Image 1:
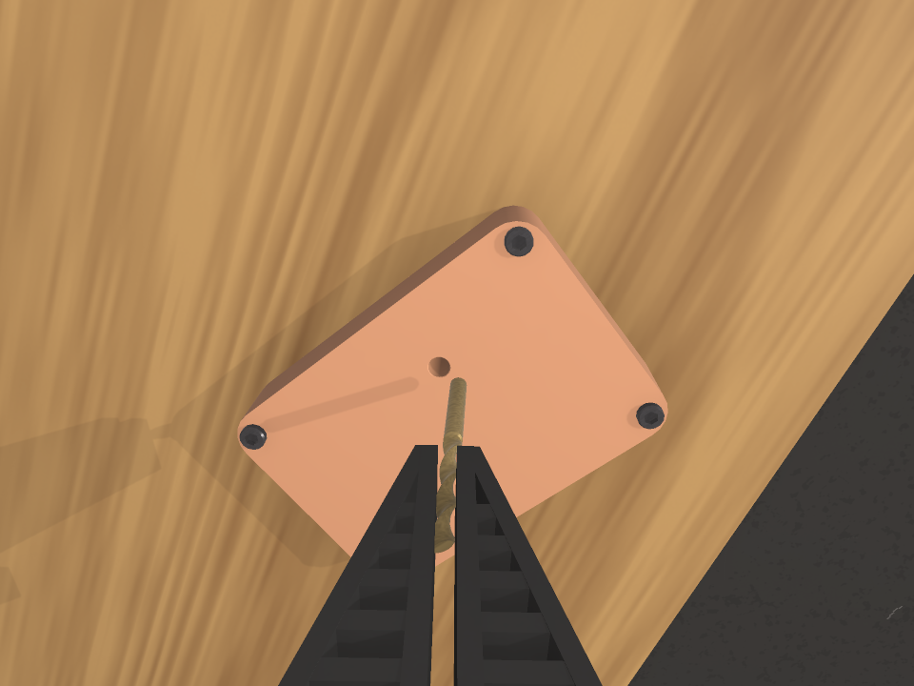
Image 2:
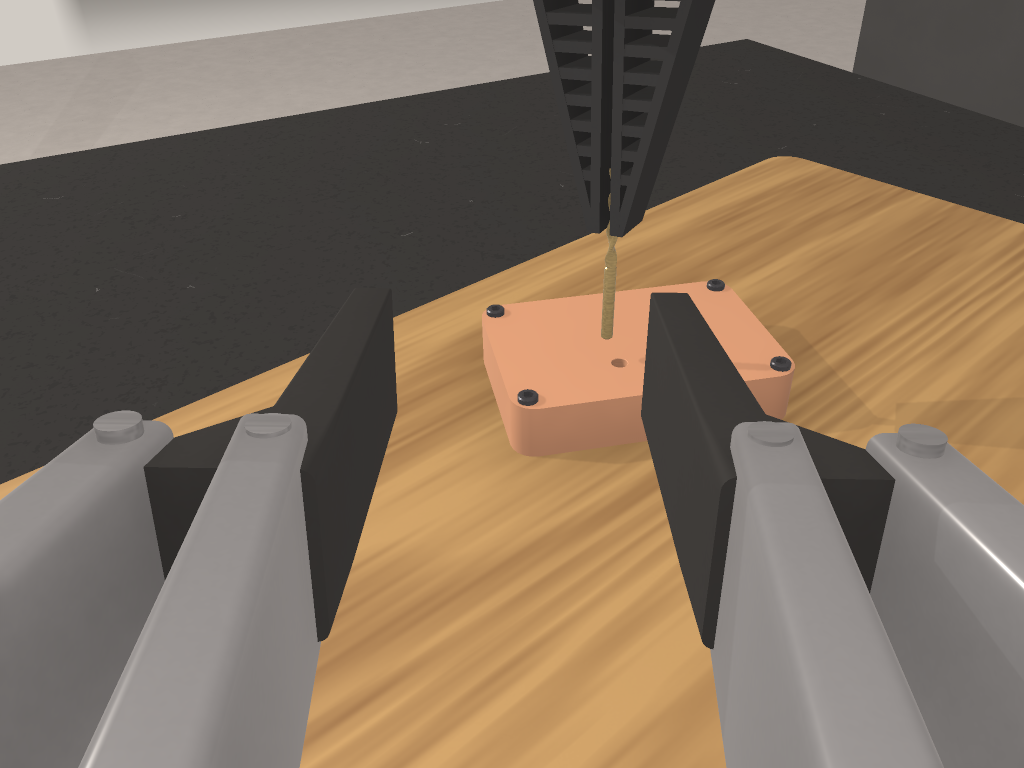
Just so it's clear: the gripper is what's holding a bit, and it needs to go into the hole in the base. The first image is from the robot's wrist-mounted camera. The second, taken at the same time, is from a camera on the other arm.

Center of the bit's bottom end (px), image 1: (458, 384)
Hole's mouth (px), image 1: (439, 367)
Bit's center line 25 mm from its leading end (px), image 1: (453, 439)
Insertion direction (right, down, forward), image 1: [0.04, -0.37, 0.93]
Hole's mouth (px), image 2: (619, 362)
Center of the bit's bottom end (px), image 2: (606, 336)
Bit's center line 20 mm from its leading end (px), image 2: (609, 282)
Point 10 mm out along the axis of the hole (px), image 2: (621, 337)
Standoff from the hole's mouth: 8.5 mm
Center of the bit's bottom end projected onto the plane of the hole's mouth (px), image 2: (605, 358)
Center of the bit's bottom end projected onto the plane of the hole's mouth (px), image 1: (459, 369)
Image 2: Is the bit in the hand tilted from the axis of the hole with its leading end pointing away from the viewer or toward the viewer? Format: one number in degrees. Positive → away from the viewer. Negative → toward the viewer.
0
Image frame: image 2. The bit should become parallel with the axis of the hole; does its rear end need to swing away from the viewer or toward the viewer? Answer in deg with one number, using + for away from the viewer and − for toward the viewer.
0
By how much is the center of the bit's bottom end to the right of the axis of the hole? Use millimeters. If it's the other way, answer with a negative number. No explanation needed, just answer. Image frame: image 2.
-4.7
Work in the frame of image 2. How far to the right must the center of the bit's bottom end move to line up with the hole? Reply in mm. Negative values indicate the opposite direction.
+4.7
